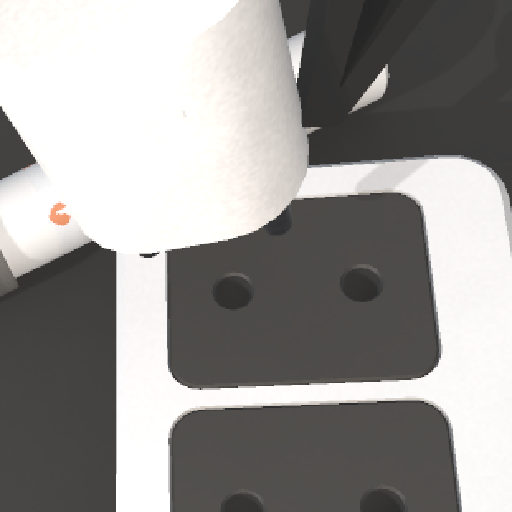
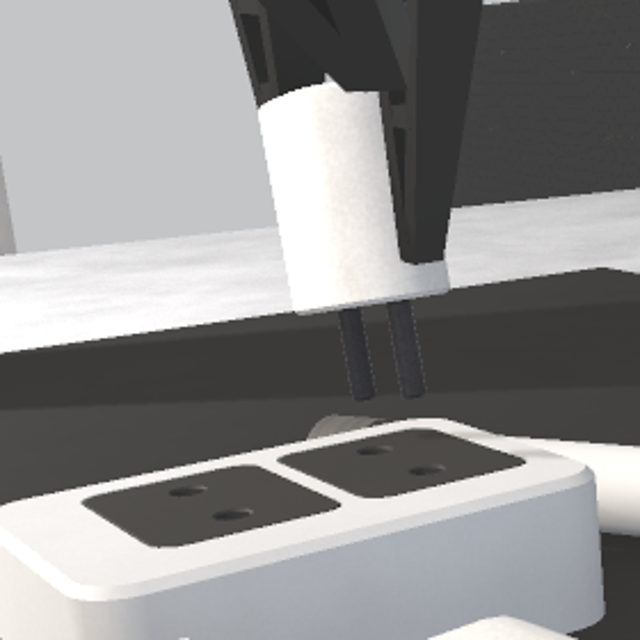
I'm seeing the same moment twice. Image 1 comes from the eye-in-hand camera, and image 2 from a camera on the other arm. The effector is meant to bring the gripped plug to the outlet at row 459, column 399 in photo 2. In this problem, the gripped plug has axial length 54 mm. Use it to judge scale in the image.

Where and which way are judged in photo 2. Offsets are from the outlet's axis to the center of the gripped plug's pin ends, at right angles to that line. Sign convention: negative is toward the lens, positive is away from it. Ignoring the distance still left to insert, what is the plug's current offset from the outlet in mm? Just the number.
13
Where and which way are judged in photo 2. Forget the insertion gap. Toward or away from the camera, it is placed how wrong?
Too far away from the camera
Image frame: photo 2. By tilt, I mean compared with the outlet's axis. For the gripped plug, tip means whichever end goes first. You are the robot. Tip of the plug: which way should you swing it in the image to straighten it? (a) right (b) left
b
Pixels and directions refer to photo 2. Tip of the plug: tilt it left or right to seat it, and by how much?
Left by 4°
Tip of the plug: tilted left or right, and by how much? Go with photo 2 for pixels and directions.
Right by 4°
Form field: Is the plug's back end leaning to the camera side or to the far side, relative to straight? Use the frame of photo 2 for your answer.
The back end leans 9° to the far side.
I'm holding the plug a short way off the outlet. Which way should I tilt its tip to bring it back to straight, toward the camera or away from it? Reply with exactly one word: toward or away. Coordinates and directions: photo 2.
away
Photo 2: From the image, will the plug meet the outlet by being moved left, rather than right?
No
